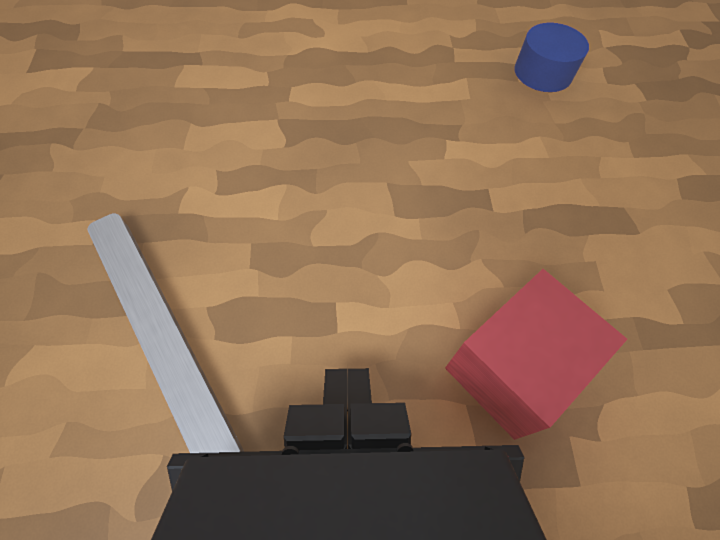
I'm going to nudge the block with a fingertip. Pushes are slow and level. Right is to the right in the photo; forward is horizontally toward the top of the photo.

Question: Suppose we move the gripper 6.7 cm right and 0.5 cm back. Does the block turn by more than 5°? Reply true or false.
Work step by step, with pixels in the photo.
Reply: The push goes from (347, 390) to (509, 402).
In the photo, it goes mostly right.
The center of mass is at (528, 354). Projected to the push's height, it's at (523, 359).
The push's line passes below the center of mass.
Pushing right, below the center of mass, turns it counterclockwise.
Answer: true

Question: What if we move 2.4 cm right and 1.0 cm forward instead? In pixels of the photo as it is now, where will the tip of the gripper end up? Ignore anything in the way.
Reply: (403, 365)
